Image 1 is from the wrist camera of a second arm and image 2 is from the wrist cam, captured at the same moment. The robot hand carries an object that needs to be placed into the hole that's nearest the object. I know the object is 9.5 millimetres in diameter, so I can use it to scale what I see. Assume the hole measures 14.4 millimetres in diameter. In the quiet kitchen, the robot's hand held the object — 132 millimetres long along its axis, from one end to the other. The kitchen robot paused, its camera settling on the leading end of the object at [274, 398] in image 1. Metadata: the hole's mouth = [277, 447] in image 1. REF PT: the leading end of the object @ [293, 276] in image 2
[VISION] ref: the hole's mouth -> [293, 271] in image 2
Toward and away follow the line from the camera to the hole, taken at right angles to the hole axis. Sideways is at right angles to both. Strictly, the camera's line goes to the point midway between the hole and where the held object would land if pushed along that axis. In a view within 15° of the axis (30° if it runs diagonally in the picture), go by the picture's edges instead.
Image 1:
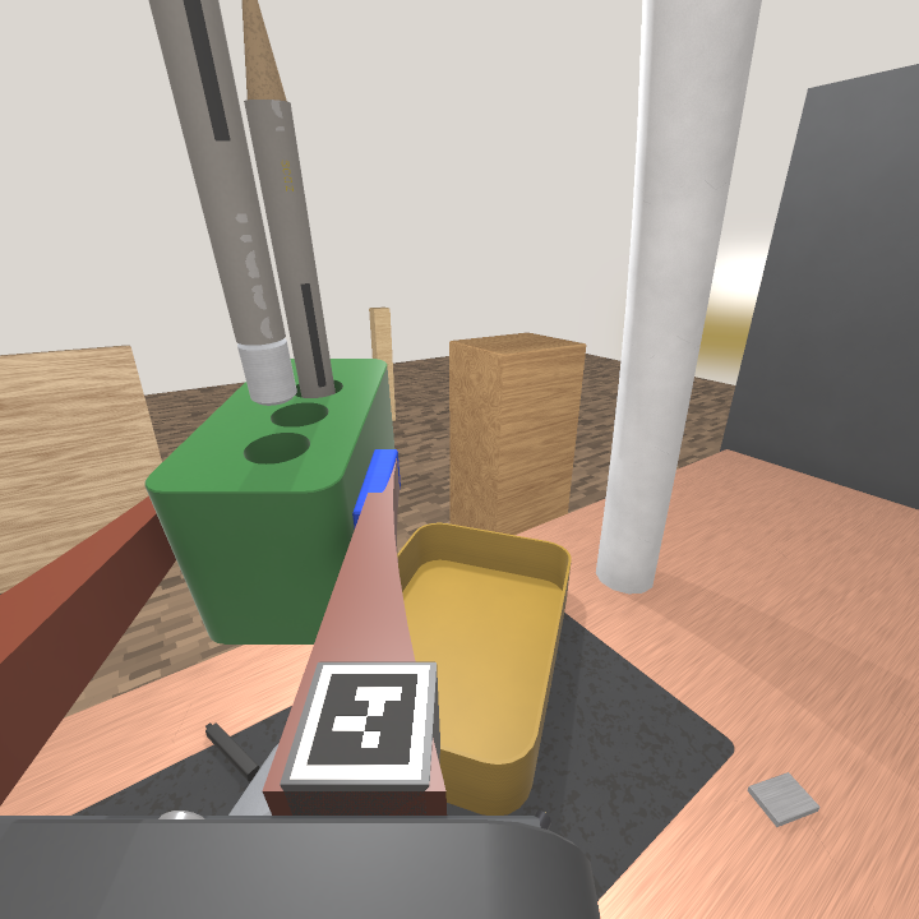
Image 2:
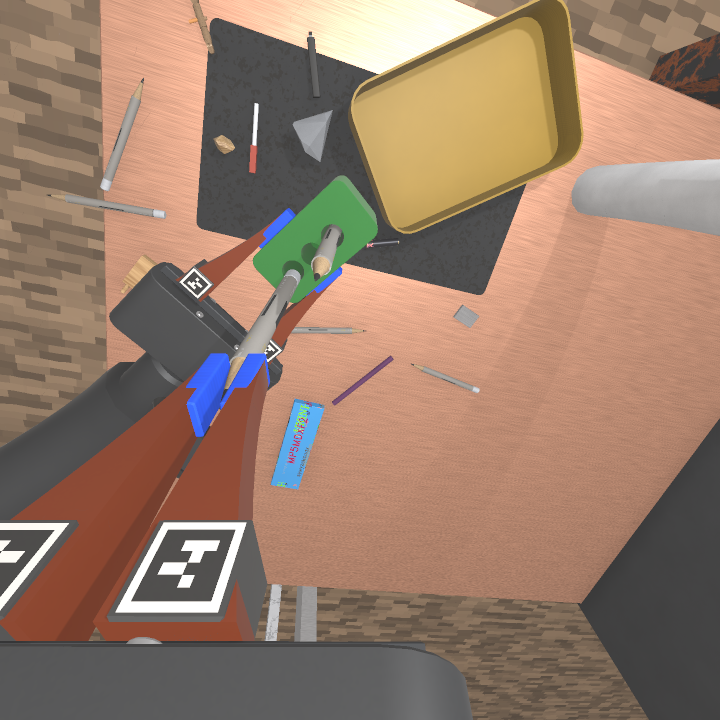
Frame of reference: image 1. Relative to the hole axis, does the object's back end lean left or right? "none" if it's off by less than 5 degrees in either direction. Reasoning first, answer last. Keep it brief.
Leading end at [274, 398]
50 mm back along its center line: [210, 113]
If it were straight, that would be at [210, 113]
The difference has a component of 0.0 px right
At about 6.81 px/mm, that's 0.0 / 6.81 = 0.0 mm
Its back end leans asin(0.0 / 50) = 0° that way
=> none

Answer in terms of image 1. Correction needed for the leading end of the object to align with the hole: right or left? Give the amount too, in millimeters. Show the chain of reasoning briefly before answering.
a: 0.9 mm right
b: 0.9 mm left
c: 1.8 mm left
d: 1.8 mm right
Leading end at [274, 398], hole at [277, 447]
Gap along the axis ≈ 11.3 mm
Pushed straight in, it lands at [285, 444]
Its miss has a component of 8.5 px right
Scale that way ≈ 4.69 px/mm
Offset = 8.5 / 4.69 = 1.8 mm
=> c
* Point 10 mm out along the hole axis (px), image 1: [267, 407]
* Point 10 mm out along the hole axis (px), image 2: [290, 275]
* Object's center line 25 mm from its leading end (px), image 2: [285, 289]
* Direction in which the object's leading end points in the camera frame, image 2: [0.00, -0.50, 0.87]
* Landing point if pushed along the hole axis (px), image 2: [296, 271]
